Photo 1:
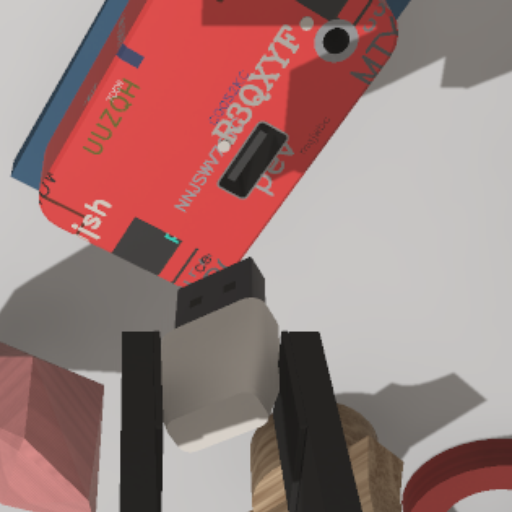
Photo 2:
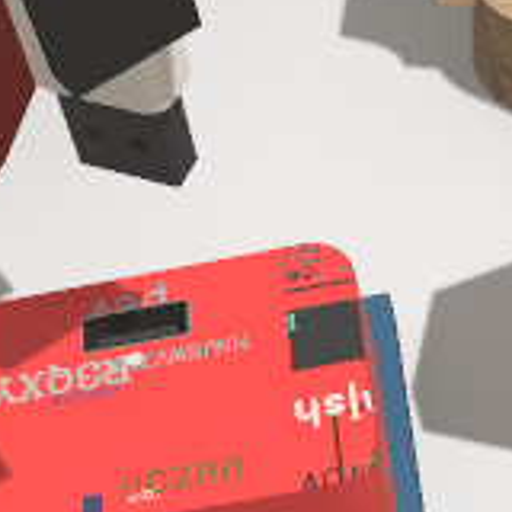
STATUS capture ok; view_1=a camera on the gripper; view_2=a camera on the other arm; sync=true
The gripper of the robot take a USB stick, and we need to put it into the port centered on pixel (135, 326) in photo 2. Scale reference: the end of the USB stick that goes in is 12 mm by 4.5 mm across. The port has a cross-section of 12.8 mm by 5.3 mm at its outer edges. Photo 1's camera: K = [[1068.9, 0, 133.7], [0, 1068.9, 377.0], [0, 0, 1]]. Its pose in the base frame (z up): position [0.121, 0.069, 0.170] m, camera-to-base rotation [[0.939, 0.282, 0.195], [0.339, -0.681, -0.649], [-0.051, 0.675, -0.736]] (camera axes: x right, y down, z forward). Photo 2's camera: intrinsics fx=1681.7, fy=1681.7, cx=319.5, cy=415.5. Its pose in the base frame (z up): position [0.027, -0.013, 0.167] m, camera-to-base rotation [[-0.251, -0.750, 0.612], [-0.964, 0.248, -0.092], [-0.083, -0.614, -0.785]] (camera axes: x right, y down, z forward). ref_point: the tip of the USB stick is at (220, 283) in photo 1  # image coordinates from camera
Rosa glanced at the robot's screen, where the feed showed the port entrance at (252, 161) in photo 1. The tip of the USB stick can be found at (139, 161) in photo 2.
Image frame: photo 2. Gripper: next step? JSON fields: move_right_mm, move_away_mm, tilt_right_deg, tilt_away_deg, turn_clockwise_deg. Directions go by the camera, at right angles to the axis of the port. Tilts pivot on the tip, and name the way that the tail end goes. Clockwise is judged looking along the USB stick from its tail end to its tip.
{"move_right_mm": -7.1, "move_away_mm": 4.9, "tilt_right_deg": -2, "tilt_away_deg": 4, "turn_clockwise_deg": -29}
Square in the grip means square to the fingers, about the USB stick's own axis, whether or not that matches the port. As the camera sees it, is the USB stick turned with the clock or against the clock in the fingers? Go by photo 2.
against
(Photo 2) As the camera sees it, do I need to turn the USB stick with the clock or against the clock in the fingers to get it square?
with
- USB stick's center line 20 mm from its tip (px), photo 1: (218, 369)
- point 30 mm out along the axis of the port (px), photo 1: (271, 257)
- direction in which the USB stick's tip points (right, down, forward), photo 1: [0.08, -0.62, 0.78]
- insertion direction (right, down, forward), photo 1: [0.00, -0.61, 0.79]
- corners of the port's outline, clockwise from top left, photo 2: (83, 319), (186, 299), (188, 333), (83, 353)
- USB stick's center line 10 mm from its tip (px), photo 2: (117, 92)
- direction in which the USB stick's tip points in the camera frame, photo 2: [0.12, 0.56, 0.82]
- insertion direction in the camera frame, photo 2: [0.18, 0.60, 0.78]
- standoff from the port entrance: 28.0 mm
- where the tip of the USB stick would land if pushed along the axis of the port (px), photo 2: (202, 332)
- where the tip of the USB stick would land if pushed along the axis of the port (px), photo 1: (209, 192)
